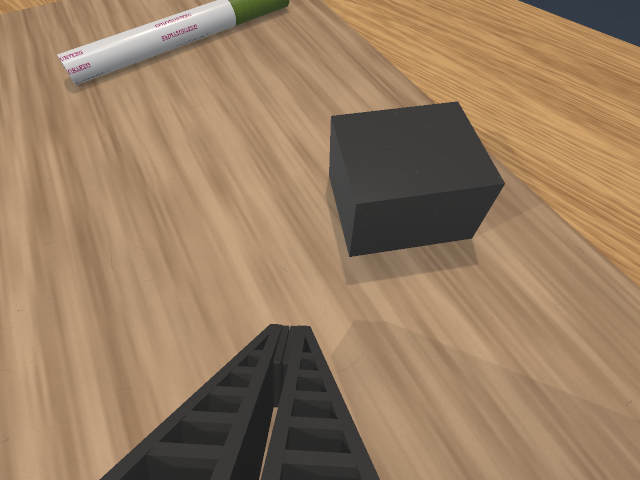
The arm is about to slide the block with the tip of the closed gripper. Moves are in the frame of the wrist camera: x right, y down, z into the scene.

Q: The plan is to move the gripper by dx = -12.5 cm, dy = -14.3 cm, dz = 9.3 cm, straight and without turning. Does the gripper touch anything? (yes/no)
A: no

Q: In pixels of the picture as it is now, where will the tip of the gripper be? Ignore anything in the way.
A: [62, 21]

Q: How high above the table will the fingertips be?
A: 2.6 cm
